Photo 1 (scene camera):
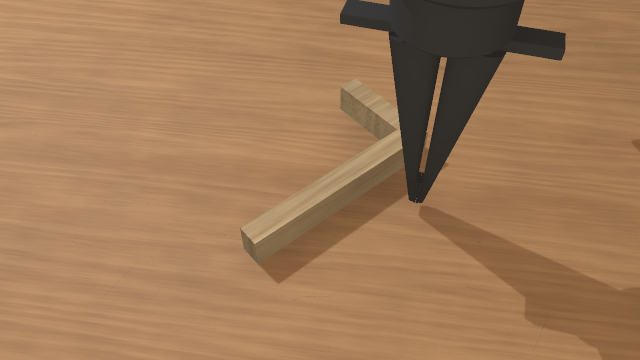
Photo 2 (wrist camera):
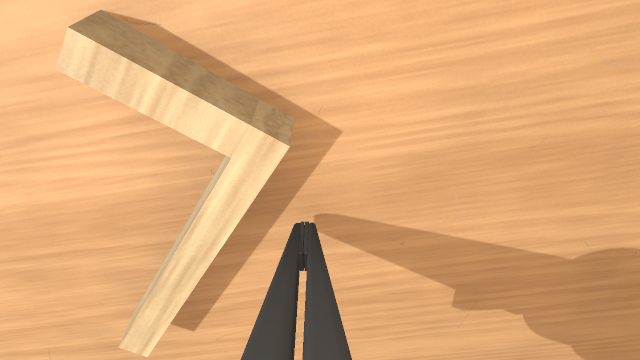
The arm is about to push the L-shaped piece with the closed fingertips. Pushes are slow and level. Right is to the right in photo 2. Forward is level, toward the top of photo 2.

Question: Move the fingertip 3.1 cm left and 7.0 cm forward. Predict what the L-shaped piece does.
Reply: It slides, and turns counterclockwise by about 25° (seen from above).

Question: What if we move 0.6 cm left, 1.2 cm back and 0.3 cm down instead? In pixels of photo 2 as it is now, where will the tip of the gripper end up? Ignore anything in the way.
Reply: (291, 246)

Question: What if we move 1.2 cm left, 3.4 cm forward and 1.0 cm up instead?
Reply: (268, 174)
